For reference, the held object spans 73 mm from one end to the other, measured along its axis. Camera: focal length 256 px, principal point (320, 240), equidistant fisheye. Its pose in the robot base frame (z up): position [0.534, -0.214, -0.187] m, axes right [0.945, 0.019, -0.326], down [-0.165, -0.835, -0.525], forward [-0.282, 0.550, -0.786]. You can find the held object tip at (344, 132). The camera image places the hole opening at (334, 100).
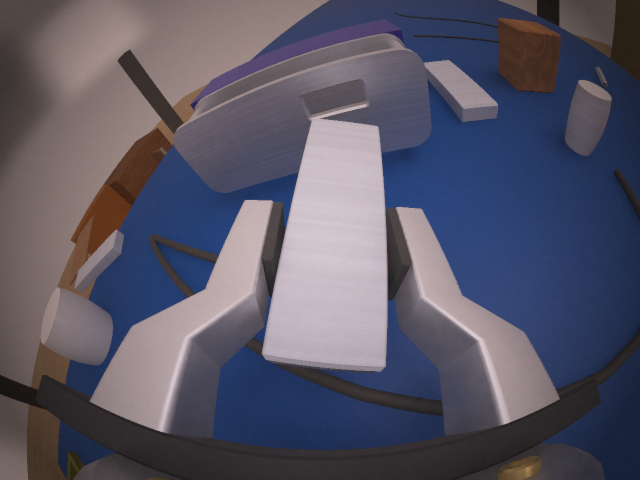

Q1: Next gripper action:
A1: Swing the held object's tail end 5° to the right, pivoting on its tip. Turn it 22° anticlockwise, as seen from its tail end. Shift the held object 2 mm to the left and 7 mm nearer to the camera. Then push it straight in.

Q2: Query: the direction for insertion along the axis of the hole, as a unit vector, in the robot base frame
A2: [0.00, 1.00, 0.00]

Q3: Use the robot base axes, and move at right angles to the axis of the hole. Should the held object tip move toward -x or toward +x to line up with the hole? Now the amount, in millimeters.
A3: -x, 1 mm

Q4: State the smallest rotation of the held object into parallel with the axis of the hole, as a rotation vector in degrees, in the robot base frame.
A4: [0, 0, 5]

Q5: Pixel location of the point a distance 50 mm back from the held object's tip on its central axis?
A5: (333, 261)

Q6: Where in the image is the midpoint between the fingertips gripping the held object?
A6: (333, 225)

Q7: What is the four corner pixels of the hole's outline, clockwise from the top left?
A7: (300, 97), (361, 80), (367, 104), (310, 119)

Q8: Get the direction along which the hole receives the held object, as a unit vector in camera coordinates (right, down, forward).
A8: [0.02, -0.84, 0.55]

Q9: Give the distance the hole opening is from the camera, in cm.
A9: 10.0 cm

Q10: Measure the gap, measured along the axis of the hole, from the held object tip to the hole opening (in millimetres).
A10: 13 mm

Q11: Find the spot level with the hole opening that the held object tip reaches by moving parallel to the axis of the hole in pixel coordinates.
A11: (342, 114)

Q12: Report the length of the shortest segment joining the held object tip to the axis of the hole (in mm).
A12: 7 mm
